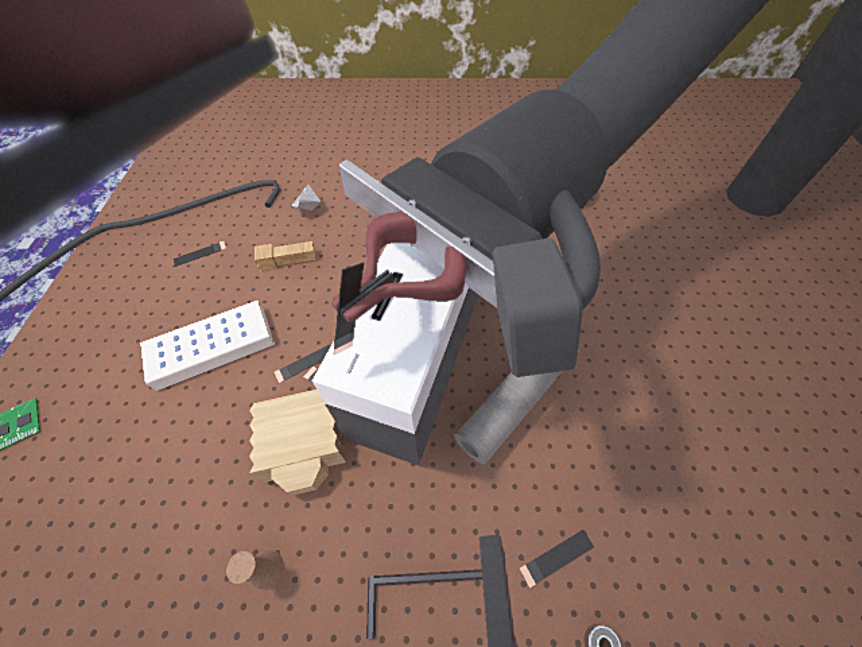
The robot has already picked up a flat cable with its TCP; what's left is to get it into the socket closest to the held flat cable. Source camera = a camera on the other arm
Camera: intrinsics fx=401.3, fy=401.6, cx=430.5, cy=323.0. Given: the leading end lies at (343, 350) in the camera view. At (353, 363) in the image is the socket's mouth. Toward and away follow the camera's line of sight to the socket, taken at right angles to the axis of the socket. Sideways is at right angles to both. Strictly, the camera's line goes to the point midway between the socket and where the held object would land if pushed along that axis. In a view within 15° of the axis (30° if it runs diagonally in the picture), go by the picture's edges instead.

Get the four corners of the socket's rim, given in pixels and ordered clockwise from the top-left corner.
(356, 353), (359, 354), (349, 374), (346, 372)
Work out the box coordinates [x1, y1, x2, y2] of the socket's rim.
[346, 353, 359, 374]
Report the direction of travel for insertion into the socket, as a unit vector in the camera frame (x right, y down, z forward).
[0.01, 0.55, 0.84]
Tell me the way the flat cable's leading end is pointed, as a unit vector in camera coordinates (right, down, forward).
[-0.22, 0.74, 0.63]
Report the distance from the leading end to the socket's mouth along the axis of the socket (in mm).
19.5 mm
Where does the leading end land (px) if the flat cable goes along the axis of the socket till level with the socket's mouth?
(350, 369)
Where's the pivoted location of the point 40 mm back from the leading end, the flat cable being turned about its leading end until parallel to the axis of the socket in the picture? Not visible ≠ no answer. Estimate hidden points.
(322, 298)
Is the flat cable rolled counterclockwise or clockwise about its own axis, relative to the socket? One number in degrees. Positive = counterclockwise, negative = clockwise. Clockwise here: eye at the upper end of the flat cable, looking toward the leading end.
-25
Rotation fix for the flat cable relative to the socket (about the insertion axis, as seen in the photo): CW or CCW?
CCW
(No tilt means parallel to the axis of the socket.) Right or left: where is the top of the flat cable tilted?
right
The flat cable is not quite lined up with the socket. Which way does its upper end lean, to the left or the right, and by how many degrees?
To the right, 19°
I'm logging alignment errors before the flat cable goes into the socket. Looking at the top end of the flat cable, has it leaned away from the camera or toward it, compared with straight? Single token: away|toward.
away
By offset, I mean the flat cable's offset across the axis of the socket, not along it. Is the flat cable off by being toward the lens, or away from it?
Toward the lens, 2.6 mm.
